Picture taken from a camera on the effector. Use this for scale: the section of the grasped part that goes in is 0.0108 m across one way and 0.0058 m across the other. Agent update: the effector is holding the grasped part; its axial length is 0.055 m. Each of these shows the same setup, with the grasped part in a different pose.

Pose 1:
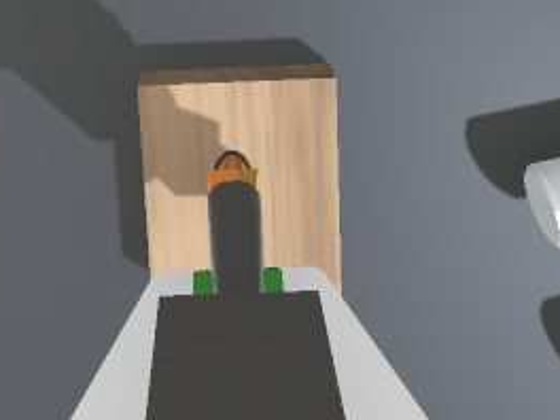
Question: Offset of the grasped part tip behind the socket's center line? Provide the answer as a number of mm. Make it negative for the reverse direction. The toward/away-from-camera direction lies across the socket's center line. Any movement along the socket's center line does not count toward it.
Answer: 0.0

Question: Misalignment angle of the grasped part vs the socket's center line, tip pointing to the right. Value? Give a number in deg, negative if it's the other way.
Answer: 0

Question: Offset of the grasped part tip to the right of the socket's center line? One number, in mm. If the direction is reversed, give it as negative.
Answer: 0.0

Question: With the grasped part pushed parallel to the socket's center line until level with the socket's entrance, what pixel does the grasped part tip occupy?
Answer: x=233, y=183

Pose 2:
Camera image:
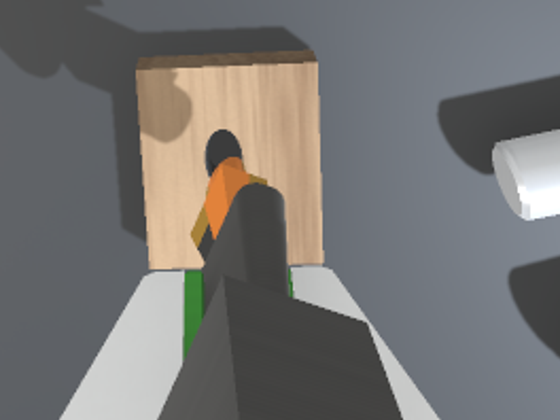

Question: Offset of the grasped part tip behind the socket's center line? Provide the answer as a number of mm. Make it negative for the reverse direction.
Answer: -1.6

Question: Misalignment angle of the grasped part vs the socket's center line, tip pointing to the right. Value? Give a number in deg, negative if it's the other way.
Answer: -4

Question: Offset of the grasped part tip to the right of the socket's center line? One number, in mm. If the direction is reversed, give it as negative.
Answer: 0.2

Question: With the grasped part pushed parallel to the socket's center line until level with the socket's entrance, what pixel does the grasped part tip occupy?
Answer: x=224, y=151

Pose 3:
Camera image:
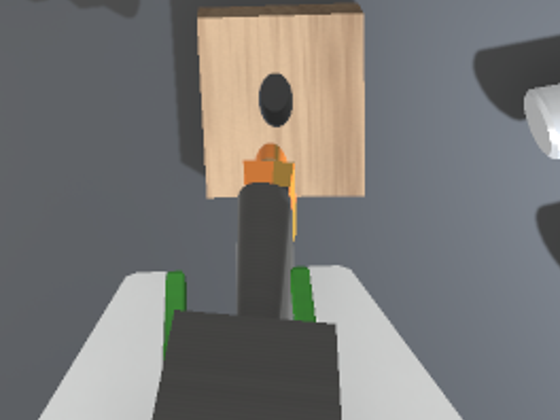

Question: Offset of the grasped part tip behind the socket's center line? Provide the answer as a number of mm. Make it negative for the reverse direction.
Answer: -0.3

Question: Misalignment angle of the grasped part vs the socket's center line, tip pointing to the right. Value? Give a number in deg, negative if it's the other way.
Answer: 6

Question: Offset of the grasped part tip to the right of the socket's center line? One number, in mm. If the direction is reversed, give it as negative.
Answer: -2.0

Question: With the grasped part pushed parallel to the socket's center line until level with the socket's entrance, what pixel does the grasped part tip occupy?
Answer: x=265, y=99

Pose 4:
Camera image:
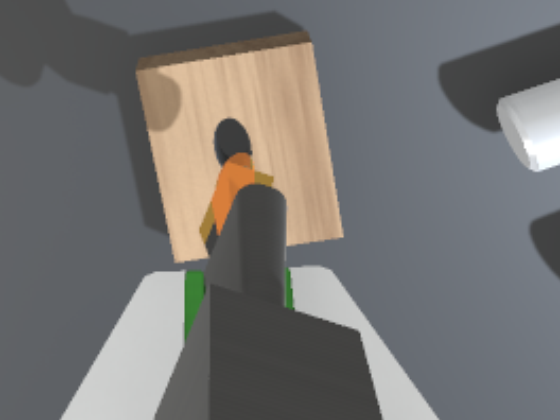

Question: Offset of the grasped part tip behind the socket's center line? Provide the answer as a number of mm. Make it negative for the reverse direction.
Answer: -1.6

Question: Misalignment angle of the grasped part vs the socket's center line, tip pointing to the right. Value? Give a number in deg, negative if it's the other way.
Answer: 0

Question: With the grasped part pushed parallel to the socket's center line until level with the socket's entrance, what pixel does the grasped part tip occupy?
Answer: x=232, y=139
